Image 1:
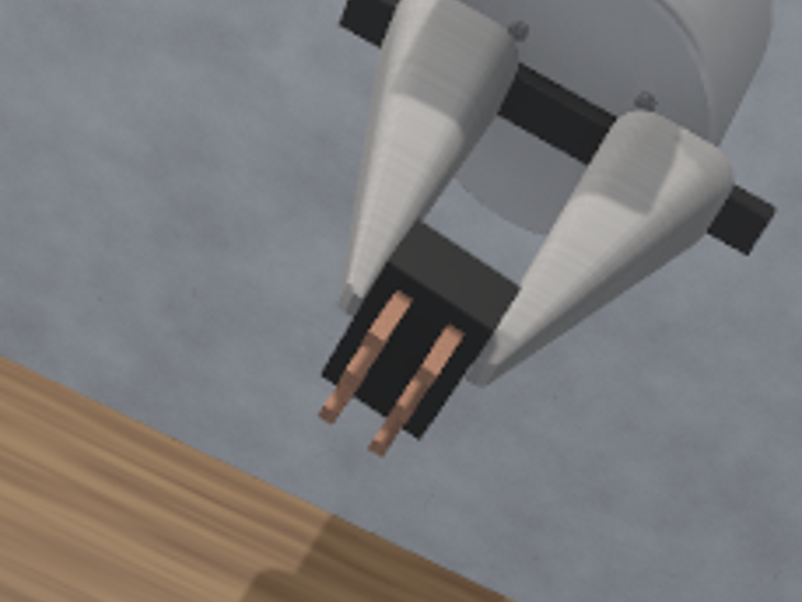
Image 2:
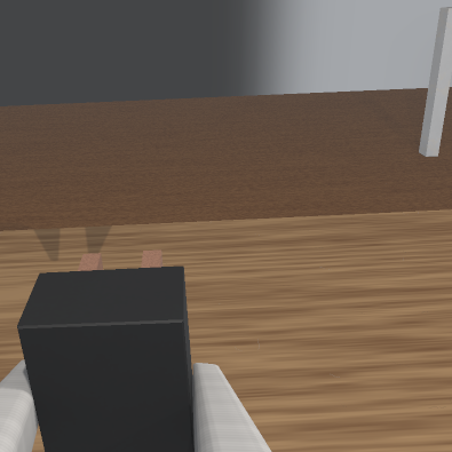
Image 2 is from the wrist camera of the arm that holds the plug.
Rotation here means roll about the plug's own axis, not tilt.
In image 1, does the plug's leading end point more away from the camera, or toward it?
Toward
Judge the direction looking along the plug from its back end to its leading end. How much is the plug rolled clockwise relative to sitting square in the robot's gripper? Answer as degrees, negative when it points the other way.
-5
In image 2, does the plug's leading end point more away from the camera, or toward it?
Away
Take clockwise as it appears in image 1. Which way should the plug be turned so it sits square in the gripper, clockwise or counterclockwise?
Counterclockwise
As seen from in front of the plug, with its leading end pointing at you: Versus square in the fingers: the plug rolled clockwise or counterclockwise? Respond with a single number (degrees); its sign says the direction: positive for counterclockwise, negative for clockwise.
-5
